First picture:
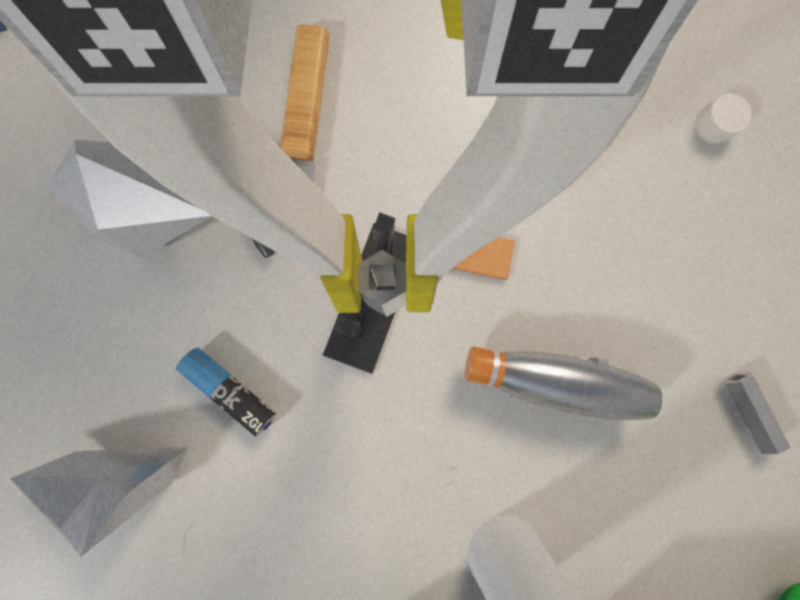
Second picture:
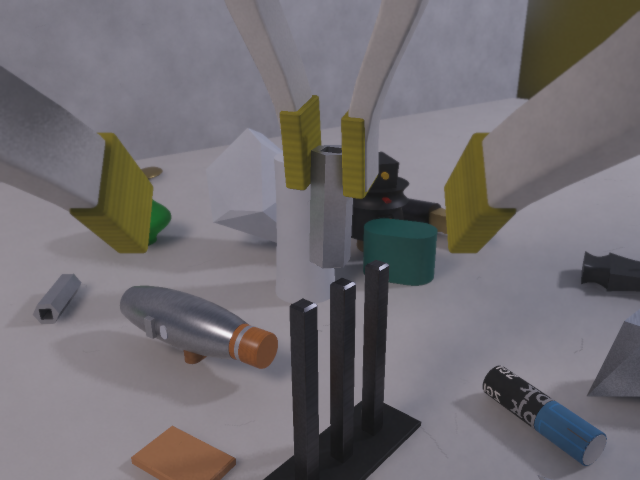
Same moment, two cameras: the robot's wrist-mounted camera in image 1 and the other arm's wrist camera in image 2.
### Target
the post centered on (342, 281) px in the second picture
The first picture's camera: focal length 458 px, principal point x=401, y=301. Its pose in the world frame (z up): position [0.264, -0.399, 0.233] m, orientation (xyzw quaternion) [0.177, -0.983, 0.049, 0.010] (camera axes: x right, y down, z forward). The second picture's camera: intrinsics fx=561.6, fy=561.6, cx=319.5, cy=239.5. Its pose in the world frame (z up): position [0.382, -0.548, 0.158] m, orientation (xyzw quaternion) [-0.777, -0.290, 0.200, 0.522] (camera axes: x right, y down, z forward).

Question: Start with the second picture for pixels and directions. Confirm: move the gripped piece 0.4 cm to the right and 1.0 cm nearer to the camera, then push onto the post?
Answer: Not yet. Roll the gripped piece 20 deg clockwise, as seen from its rear end. Then make that move, and push it straight on.
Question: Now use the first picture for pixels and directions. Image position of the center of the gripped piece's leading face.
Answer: x=386, y=295
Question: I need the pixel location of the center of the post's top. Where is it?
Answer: x=365, y=273
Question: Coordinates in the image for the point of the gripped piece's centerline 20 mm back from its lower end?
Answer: x=384, y=287
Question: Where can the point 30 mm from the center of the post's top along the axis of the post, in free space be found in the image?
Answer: x=360, y=256
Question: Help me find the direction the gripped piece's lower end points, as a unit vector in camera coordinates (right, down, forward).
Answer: [0.00, 0.11, 0.99]
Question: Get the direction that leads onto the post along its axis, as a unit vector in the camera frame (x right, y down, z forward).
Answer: [-0.04, 0.09, 1.00]
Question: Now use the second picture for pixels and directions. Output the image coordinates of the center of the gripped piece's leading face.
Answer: x=329, y=260
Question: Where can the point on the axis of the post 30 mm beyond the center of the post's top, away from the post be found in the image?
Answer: x=343, y=194
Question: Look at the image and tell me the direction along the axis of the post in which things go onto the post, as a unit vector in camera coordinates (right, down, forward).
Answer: [0.01, 0.93, 0.38]
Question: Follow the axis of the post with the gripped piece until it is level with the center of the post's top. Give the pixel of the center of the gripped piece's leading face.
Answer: x=329, y=268
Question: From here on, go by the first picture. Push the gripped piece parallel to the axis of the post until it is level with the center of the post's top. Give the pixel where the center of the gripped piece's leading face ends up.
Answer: x=386, y=296
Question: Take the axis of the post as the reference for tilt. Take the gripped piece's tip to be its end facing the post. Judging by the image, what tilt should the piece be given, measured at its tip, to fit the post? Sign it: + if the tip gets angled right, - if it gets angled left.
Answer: -2°
